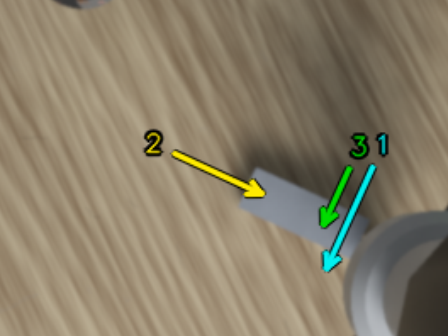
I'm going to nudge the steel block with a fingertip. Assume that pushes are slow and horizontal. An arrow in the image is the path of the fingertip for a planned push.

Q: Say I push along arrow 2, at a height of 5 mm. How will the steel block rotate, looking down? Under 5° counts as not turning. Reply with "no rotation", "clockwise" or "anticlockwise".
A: no rotation

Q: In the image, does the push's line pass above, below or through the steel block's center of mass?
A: Through it

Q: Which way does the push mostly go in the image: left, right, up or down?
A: right

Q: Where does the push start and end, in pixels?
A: From [174, 153] to [261, 193]
